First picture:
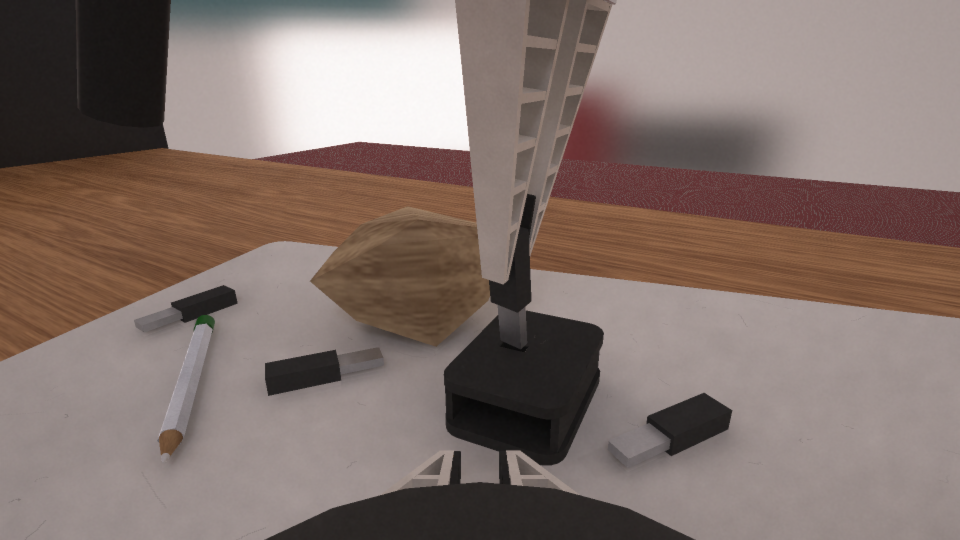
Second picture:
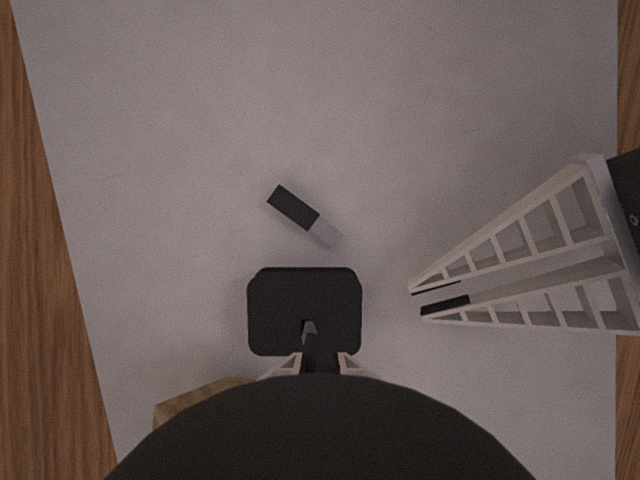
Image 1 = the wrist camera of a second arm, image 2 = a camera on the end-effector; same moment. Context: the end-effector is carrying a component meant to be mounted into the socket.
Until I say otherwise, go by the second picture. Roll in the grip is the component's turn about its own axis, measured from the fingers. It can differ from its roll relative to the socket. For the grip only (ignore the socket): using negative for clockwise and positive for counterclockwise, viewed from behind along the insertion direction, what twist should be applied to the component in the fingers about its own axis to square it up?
15°

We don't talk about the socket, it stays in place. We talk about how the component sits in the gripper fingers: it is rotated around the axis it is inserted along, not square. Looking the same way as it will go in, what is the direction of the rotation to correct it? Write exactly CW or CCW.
CCW

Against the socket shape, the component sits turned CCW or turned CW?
CW

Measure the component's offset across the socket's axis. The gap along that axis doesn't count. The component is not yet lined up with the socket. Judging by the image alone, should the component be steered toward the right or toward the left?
Toward the left

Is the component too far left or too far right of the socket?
right

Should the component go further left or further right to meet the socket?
left

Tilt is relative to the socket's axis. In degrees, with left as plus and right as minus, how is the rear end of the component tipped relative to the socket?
-10°

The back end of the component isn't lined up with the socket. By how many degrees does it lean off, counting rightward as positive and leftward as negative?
+10°
